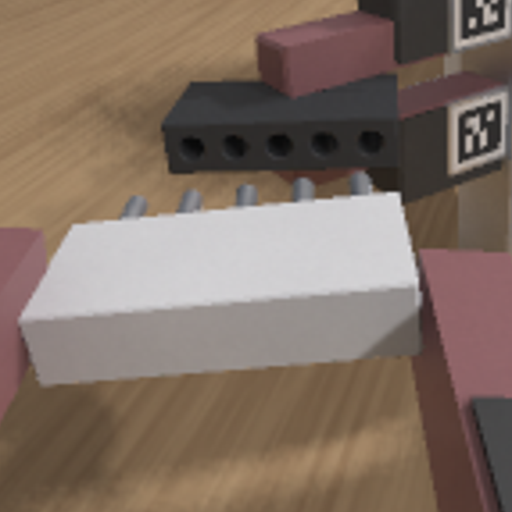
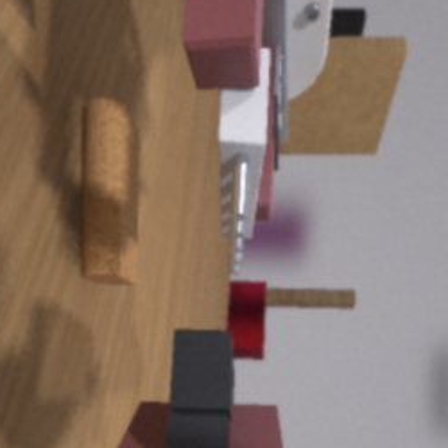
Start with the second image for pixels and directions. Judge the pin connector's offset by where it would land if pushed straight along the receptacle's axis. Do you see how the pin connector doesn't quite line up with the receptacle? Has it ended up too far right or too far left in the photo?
It's ended up too far right.
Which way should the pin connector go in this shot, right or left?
It should go left.
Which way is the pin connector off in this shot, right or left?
It's off to the right.
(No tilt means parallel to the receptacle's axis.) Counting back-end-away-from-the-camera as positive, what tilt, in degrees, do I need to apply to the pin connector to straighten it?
5 degrees
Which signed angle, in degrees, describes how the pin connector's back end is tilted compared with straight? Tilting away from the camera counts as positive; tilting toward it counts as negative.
-5°
